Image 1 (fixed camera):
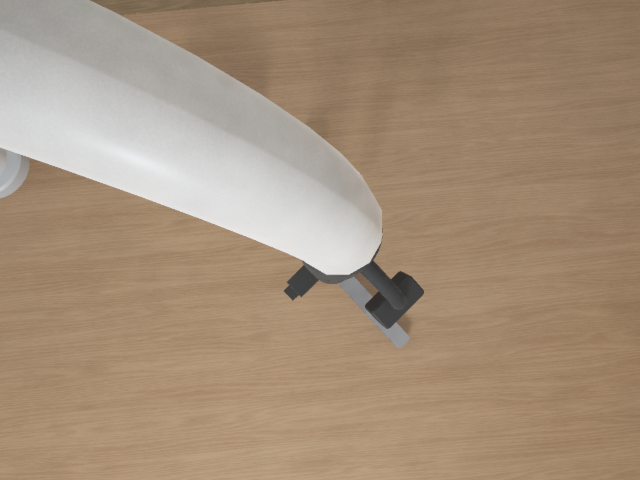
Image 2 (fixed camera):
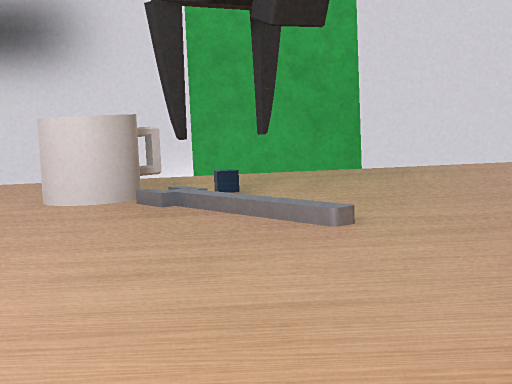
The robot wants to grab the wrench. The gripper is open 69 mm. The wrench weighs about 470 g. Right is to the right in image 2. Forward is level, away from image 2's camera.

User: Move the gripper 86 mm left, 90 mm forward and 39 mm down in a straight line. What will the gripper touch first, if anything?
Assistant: Nothing
